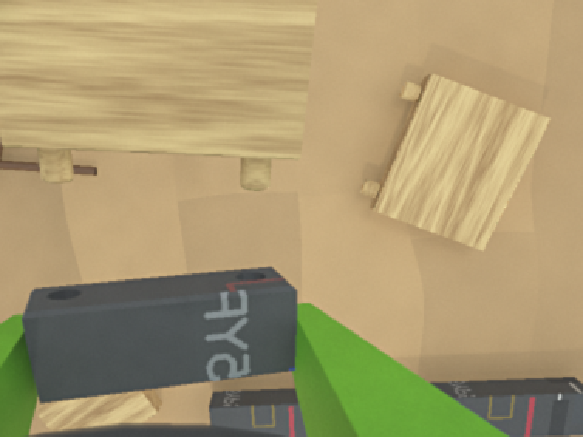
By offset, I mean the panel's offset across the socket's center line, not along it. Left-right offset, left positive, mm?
-2 mm
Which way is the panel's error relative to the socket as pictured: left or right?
Right
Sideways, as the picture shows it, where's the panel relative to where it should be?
Too far right
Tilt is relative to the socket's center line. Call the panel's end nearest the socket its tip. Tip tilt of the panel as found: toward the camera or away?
As found, the tip is tilted 8° away from the camera.
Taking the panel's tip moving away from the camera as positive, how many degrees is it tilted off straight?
8°
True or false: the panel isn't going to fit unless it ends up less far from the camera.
True
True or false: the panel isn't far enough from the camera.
False
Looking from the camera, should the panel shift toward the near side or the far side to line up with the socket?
Near side
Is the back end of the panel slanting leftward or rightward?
It slants rightward.
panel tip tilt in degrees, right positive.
-4
